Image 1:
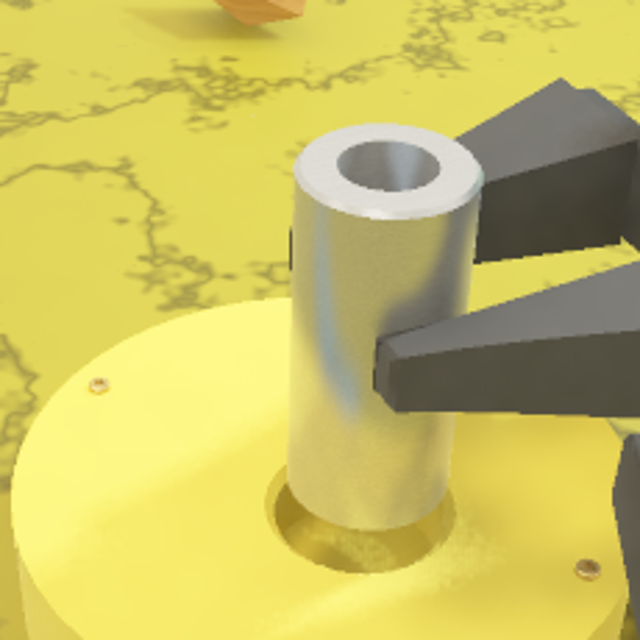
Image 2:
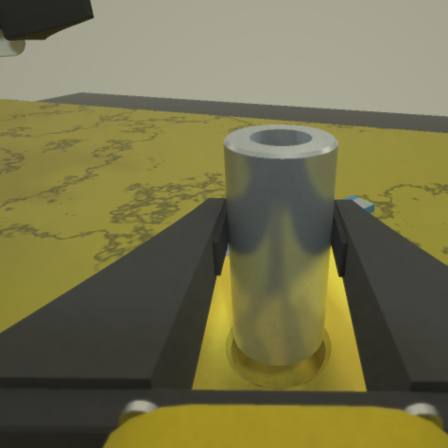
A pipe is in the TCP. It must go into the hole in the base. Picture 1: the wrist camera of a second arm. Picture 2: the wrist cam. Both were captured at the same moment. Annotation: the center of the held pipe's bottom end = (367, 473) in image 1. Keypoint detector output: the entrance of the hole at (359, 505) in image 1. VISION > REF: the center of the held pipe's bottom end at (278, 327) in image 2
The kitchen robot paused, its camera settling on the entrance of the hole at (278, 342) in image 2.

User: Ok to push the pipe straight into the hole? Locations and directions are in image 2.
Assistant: Not yet. Shift the pipe 1.1 mm away from the camera. Then guide it straight in.
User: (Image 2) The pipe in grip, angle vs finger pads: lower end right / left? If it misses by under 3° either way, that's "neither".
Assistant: neither
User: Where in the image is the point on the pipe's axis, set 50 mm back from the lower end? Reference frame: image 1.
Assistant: (381, 262)
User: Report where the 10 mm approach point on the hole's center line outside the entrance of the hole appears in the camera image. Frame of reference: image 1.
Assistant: (362, 467)
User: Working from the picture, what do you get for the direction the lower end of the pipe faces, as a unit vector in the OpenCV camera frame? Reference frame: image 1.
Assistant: [-0.01, 0.80, 0.60]
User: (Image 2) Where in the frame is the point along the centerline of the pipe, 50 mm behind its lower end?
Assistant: (280, 200)
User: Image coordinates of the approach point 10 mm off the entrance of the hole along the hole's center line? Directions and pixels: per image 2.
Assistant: (278, 321)
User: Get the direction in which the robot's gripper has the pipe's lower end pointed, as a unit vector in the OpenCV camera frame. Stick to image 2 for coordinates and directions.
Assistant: [-0.01, 0.92, 0.39]
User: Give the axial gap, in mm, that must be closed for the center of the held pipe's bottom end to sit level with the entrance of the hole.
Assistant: 8.0 mm
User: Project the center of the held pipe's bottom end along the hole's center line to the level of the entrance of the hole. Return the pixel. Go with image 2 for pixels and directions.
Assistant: (278, 344)
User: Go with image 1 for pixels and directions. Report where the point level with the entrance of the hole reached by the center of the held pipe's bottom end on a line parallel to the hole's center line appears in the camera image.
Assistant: (365, 503)
